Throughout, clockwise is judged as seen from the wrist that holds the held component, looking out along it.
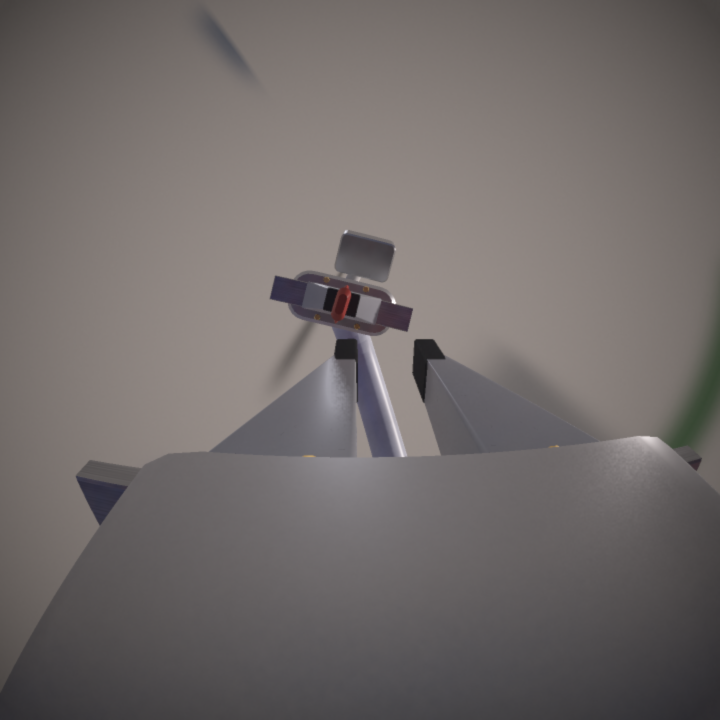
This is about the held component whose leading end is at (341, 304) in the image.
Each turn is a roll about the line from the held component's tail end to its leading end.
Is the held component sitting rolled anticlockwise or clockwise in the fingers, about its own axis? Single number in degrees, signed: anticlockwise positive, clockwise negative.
4
